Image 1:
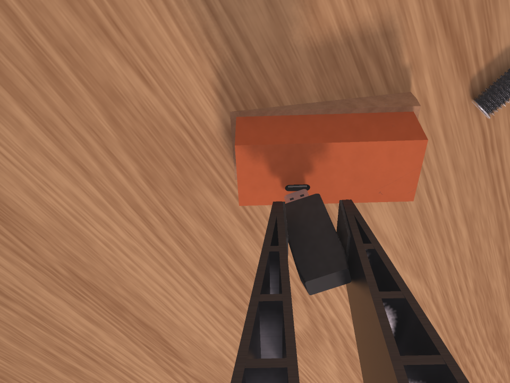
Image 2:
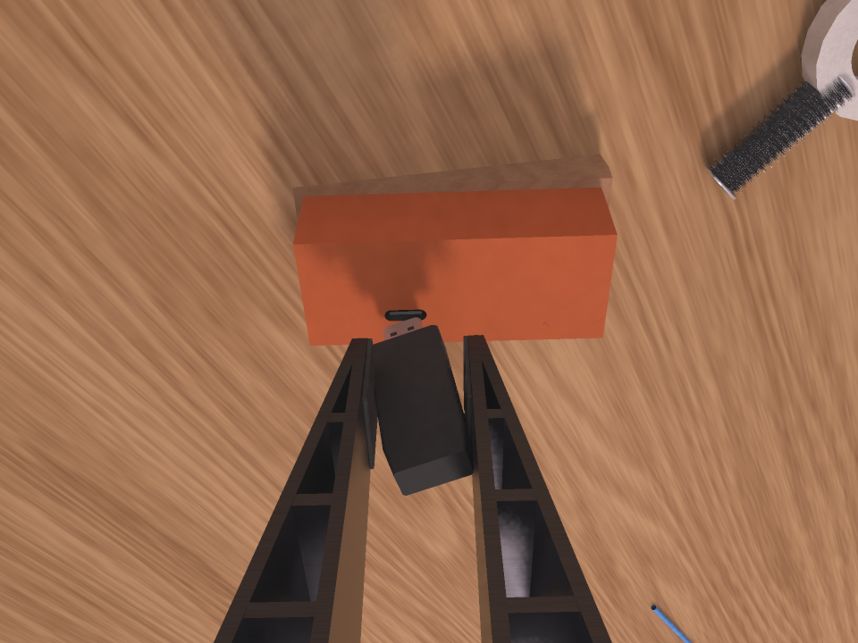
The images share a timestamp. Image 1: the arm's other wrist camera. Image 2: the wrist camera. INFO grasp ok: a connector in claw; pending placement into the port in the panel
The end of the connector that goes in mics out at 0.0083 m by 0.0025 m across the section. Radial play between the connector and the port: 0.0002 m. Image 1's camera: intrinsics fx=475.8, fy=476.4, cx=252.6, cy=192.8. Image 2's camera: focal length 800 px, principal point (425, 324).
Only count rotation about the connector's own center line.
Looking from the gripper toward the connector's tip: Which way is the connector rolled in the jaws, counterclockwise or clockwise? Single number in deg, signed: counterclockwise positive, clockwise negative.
+14.6

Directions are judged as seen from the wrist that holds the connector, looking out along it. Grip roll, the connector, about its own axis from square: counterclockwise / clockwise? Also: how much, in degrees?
counterclockwise, 14.6 degrees
